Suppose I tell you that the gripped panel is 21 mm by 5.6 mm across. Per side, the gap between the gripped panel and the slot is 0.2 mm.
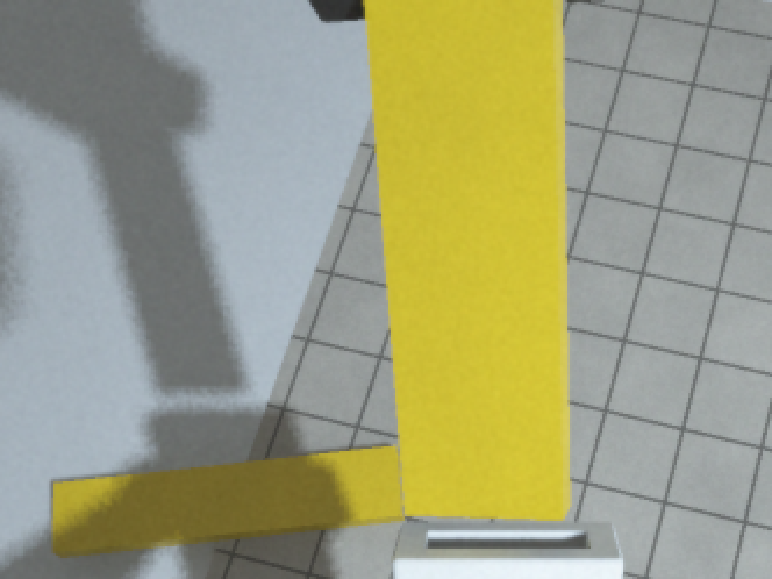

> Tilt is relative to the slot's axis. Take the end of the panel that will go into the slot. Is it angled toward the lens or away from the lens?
Toward the lens

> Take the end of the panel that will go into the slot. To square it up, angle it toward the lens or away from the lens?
Away from the lens
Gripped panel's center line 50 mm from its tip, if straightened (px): [484, 89]
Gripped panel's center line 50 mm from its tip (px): [468, 91]

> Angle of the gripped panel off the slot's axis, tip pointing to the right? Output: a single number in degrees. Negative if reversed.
2.1

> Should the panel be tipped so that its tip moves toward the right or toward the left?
Its tip should move toward the left.

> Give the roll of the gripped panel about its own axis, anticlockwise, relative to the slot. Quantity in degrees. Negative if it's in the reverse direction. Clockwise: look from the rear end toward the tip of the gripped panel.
-12.6
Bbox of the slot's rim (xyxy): [423, 531, 590, 548]
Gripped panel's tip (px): [487, 512]
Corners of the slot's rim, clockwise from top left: [427, 531], [587, 531], [590, 548], [423, 548]
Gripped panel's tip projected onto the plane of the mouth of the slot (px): [488, 538]
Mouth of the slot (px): [507, 539]
